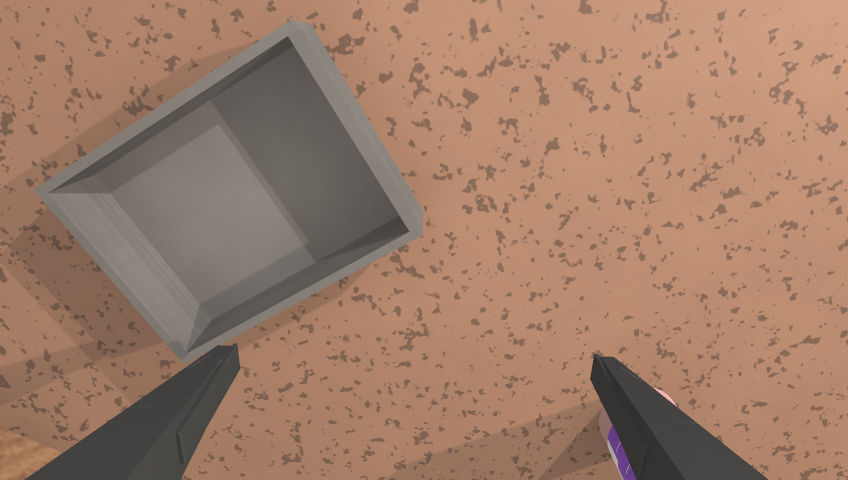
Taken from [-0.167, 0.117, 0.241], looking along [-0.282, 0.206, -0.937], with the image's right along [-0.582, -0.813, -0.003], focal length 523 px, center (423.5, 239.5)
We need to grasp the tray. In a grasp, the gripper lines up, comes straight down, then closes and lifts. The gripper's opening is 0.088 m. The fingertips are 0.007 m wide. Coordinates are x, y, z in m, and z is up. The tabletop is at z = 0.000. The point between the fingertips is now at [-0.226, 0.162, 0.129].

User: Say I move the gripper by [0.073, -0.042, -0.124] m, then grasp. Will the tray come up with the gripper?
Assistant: No.

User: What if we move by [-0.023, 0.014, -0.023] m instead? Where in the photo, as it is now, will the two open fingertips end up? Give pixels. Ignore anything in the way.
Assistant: [280, 389] and [566, 397]

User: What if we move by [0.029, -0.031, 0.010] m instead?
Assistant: [240, 207] and [672, 221]

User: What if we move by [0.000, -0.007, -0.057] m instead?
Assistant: [308, 254] and [560, 262]

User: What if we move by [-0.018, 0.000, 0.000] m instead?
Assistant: [287, 405] and [626, 415]

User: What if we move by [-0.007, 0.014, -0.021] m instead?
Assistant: [245, 356] and [542, 365]

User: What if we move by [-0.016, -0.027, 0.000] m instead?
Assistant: [362, 347] and [716, 357]

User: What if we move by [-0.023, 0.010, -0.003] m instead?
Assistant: [275, 428] and [599, 437]
